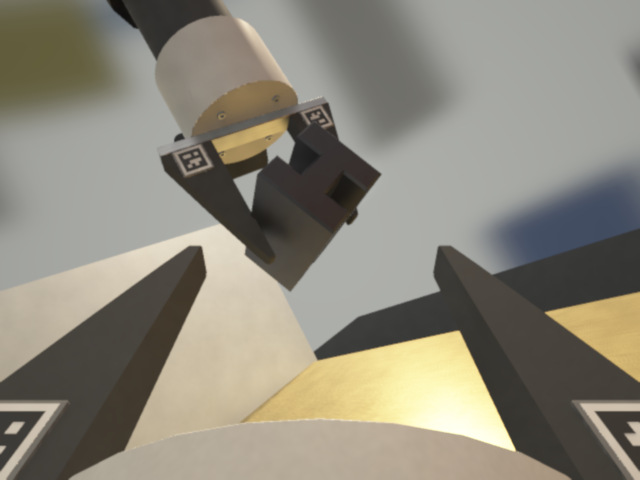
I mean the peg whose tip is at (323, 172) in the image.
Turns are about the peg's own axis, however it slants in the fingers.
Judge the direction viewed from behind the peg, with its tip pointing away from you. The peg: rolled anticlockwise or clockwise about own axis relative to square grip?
clockwise
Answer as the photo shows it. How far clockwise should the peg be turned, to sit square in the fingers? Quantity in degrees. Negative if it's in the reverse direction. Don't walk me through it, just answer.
22
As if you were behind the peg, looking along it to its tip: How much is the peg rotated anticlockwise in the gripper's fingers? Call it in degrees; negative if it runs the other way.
-22
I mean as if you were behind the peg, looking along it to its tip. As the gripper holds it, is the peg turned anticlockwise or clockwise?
clockwise
